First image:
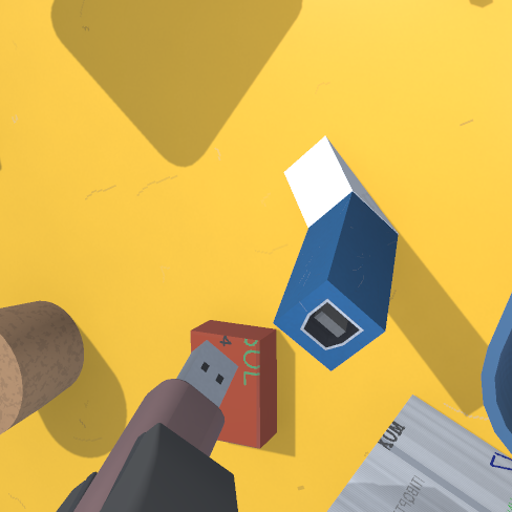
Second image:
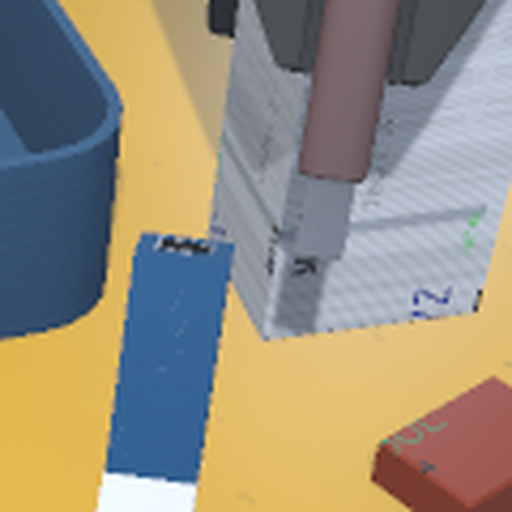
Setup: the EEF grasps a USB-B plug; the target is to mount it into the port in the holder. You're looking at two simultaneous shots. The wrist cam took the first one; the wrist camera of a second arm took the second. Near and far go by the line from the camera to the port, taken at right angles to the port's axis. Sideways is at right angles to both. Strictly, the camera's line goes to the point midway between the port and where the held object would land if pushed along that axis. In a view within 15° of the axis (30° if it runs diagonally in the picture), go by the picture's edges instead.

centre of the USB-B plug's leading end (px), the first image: [210, 362]
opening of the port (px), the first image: [329, 327]
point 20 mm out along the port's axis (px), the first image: [309, 406]
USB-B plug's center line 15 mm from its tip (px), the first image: [178, 422]
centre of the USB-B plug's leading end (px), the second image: [318, 252]
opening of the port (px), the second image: [185, 246]
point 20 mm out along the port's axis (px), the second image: [204, 115]
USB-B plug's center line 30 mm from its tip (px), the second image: [354, 45]
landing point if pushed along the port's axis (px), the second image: [313, 278]
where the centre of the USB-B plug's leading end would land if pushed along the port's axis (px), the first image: [217, 348]
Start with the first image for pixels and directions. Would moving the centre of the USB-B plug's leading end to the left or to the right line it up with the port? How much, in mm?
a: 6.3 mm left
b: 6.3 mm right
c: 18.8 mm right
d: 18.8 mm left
c
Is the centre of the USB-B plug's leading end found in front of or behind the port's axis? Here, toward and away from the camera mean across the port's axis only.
behind
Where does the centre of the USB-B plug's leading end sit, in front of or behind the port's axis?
behind
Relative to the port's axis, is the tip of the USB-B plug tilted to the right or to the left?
right
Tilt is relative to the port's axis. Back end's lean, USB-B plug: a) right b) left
b
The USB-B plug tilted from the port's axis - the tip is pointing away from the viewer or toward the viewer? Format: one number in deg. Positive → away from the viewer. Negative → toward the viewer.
1
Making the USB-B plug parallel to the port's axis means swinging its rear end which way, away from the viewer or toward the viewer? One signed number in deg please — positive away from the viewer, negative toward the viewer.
1
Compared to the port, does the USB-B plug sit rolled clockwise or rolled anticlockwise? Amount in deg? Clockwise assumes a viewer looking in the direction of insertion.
0 degrees
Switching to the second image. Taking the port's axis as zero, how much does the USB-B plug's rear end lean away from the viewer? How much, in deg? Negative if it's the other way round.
-2
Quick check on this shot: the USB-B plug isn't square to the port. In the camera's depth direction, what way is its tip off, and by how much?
Away from the camera, 2°
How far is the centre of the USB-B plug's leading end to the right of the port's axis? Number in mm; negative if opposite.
20.1
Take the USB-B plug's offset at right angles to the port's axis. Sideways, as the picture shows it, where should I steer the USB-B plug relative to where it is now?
Further left
